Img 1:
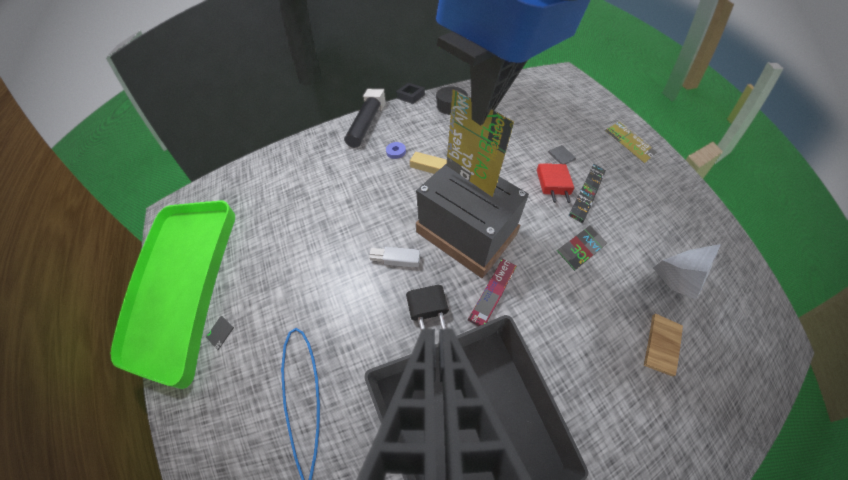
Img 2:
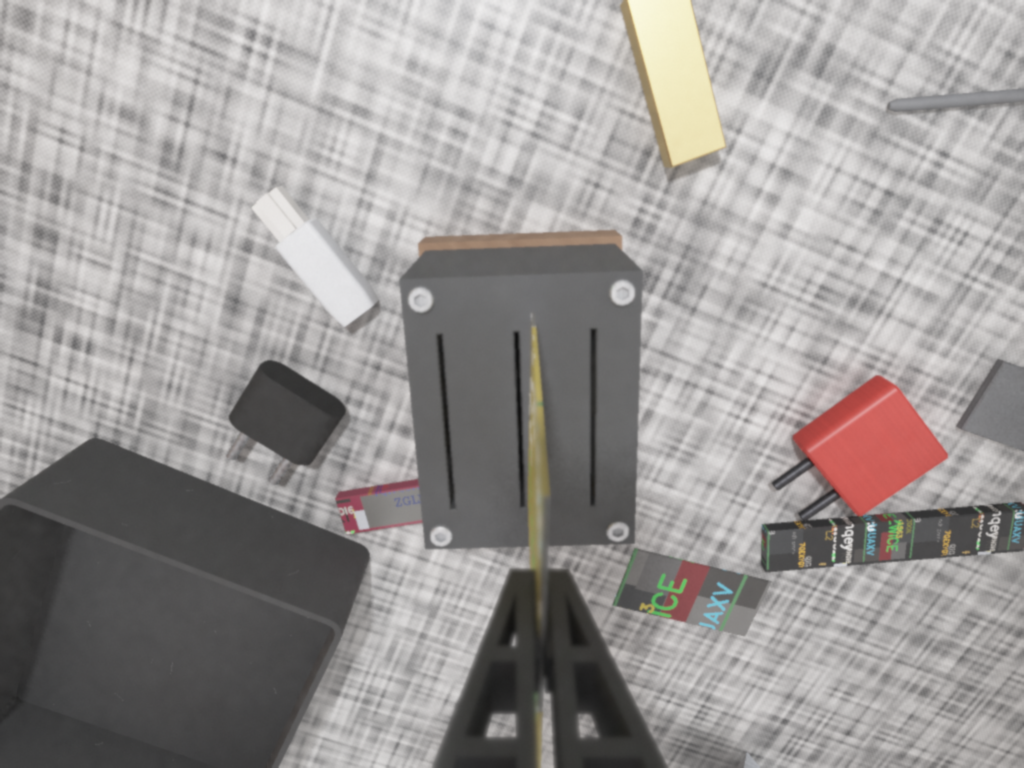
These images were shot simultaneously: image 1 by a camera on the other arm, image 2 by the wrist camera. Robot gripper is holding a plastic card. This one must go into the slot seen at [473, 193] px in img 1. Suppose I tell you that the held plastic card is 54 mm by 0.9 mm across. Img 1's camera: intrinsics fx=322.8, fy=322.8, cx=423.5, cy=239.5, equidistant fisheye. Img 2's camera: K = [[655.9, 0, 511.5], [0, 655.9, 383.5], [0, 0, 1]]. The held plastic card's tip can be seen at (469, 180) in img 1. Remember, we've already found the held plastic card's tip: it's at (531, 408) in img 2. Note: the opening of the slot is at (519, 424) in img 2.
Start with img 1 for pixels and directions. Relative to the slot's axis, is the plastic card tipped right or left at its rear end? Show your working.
Tip at (469, 180)
50 mm back along its center line: (476, 140)
If it were straight, that would be at (473, 138)
The difference has a component of 2.8 px right
At about 1.26 px/mm, that's 2.8 / 1.26 = 2.2 mm
Its rear end leans asin(2.2 / 50) = 3° that way, so its tip points left
=> right

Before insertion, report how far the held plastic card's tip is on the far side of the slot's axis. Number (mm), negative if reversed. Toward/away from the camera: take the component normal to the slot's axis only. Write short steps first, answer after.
Img 1: tip at (469, 180), slot at (473, 193)
Img 2: tip at (531, 408), slot at (519, 424)
Let g be the gap along the axis, d the offset away from img 1's camera, and s the offset to the right in img 1
s ≈ -5.4 mm
In img 1 it looks 10.7 mm out along the axis: 0.65 g + 0.76 d + 0.01 s = 10.7
In img 2 it looks -4.2 mm out along the axis: 0.4 g - 0.48 d + 0.78 s = -4.2
Solving: g = 8.4 mm, d = 7.0 mm
=> 7.0

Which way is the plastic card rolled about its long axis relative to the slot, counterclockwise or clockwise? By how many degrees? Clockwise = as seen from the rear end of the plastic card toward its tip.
clockwise, 3 degrees
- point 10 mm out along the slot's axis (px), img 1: (474, 185)
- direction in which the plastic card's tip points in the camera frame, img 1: [-0.01, 0.50, 0.87]
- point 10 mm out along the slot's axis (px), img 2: (519, 438)
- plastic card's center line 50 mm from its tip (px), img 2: (535, 514)
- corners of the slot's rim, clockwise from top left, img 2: (513, 335), (519, 334), (525, 505), (520, 505)
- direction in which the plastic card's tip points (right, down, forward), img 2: [0.01, -0.39, 0.92]
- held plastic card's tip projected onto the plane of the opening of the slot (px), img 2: (530, 397)
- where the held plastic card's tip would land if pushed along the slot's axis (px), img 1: (468, 186)

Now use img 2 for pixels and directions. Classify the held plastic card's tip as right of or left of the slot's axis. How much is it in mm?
right, 3.3 mm

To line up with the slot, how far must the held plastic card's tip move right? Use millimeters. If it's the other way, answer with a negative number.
-3.3
